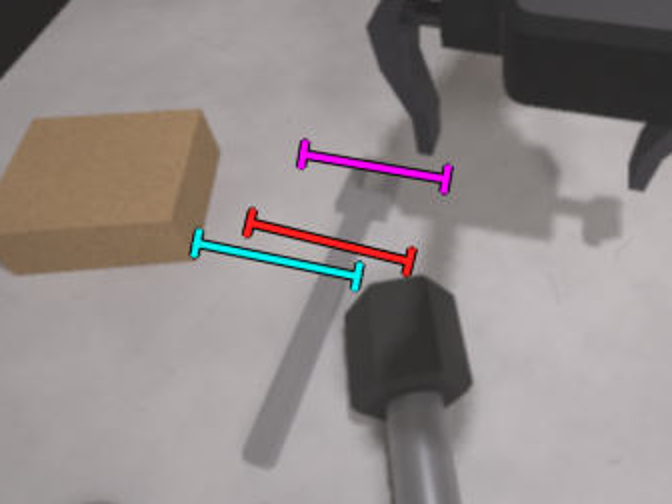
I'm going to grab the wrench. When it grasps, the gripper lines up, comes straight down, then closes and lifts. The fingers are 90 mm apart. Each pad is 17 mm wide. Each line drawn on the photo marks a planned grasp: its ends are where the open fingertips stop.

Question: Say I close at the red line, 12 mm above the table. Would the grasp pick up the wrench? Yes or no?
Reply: No
